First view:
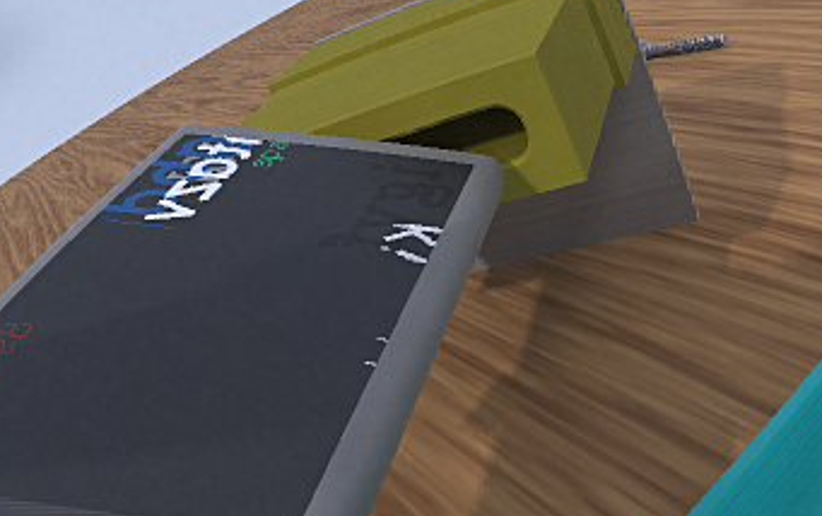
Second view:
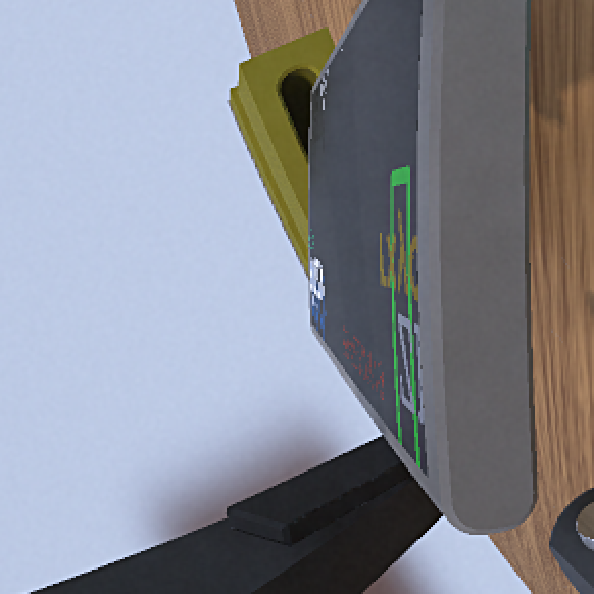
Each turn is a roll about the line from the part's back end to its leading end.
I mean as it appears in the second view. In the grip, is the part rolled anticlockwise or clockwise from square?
clockwise
